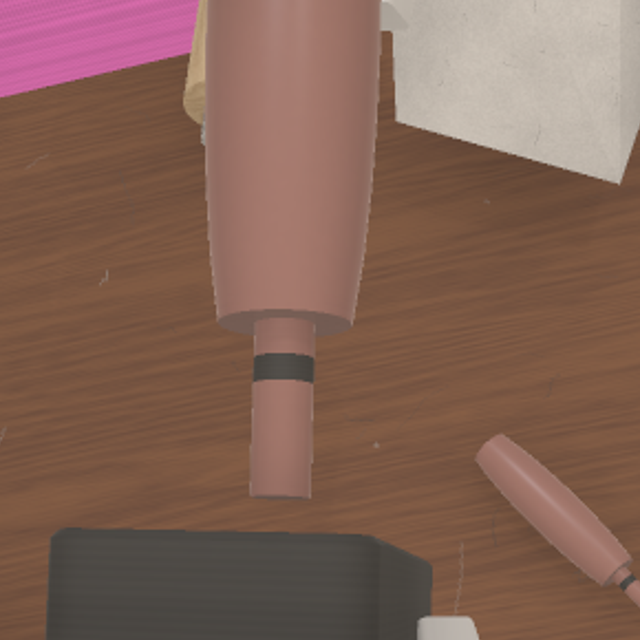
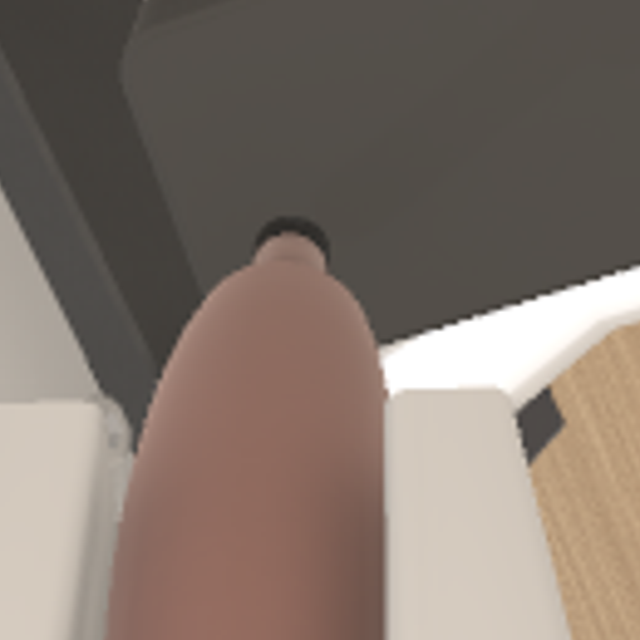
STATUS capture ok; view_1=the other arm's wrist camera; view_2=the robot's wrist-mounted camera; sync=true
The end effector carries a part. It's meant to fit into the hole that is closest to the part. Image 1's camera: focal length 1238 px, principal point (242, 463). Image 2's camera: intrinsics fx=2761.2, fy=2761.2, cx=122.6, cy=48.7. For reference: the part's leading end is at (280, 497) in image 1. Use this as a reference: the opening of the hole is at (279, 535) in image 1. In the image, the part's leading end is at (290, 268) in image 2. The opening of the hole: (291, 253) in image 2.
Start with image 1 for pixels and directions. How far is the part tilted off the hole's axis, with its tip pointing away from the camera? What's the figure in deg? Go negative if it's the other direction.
0
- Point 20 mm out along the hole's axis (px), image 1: (287, 240)
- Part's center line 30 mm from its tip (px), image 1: (292, 62)
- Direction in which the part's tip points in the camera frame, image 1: [-0.03, 0.99, -0.10]
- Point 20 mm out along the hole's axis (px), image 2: (276, 387)
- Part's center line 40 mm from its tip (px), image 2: (253, 593)
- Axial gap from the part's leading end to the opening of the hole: 2.5 mm
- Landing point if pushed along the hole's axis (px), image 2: (291, 253)
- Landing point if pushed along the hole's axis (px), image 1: (279, 535)
